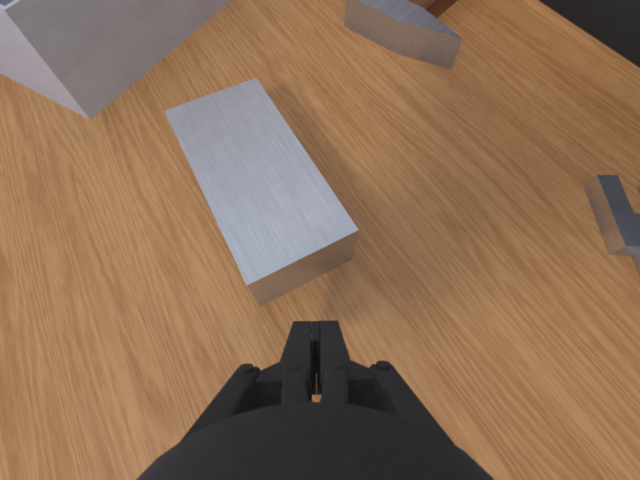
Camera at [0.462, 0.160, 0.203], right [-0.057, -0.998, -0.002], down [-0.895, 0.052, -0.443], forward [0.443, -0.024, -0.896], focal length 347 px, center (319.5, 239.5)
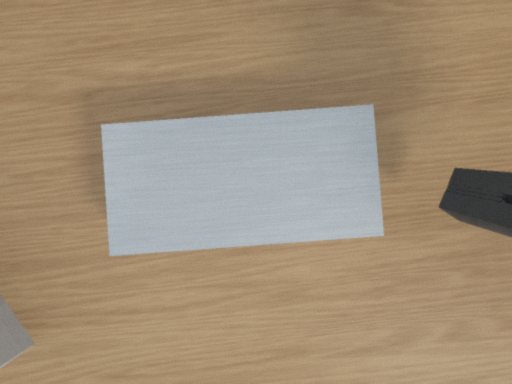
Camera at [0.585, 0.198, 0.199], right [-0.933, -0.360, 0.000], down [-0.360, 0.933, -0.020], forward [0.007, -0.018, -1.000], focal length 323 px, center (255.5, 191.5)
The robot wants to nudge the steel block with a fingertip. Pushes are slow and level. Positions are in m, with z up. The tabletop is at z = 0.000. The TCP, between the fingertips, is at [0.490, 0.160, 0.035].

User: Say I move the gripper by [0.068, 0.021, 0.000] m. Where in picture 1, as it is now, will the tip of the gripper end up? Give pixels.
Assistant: [271, 221]

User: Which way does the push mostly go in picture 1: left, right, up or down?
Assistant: up

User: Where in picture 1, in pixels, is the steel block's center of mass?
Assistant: [257, 184]

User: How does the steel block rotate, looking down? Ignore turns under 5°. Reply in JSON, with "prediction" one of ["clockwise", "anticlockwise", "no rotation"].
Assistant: {"prediction": "no rotation"}

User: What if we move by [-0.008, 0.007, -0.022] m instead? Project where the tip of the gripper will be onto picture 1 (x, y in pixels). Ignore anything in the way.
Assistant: [303, 368]

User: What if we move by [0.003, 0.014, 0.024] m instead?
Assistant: [280, 329]

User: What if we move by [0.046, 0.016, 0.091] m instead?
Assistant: [249, 133]
